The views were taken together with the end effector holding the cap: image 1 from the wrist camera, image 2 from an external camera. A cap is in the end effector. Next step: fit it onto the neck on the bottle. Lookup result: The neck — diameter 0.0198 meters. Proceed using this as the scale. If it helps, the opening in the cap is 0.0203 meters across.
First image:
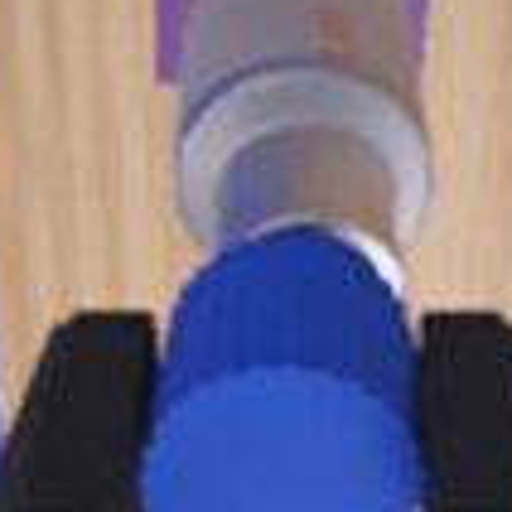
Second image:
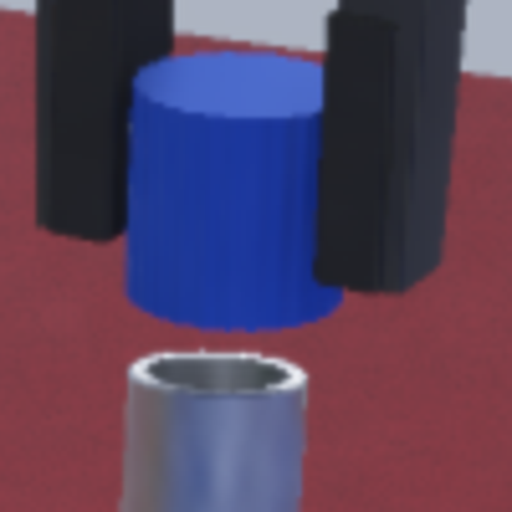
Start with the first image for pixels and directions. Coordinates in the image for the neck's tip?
(309, 299)

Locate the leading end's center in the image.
(290, 342)

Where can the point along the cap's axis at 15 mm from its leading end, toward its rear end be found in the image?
(285, 428)

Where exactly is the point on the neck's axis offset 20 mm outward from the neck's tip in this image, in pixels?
(315, 426)

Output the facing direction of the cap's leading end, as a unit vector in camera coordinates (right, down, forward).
[0.00, -0.48, 0.88]

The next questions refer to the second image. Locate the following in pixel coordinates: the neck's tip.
(218, 372)

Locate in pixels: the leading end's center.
(233, 293)

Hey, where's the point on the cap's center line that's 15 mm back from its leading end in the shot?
(239, 163)

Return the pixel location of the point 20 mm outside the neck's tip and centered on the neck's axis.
(227, 194)

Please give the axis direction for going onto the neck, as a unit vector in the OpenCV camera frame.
[-0.06, 0.99, 0.10]

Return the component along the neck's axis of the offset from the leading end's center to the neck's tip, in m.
0.0094 m

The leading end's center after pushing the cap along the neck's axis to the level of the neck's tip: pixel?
(229, 378)

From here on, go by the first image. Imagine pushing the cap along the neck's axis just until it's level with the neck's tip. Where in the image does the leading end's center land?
(288, 286)

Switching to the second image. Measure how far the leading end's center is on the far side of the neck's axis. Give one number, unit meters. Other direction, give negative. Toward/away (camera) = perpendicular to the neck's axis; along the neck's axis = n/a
-0.0024

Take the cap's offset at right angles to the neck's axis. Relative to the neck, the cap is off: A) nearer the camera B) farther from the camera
A

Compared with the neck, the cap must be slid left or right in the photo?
Left

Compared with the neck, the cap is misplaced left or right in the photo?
Right

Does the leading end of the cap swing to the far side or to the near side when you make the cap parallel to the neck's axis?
Near side

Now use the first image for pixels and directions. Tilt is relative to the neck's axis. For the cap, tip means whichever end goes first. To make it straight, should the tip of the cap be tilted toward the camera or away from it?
The tip should be tilted 7° toward the camera.

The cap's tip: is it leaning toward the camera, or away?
away

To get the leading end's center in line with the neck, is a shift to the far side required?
Yes
